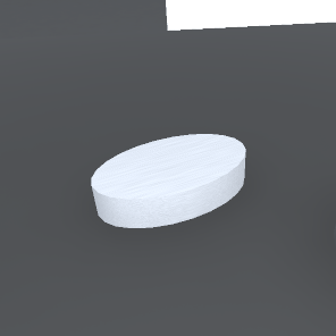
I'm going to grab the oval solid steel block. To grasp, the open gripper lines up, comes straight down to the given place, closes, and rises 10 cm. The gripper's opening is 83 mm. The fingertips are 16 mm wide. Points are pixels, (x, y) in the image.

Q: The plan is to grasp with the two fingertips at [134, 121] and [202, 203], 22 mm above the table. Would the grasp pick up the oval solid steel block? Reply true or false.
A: false
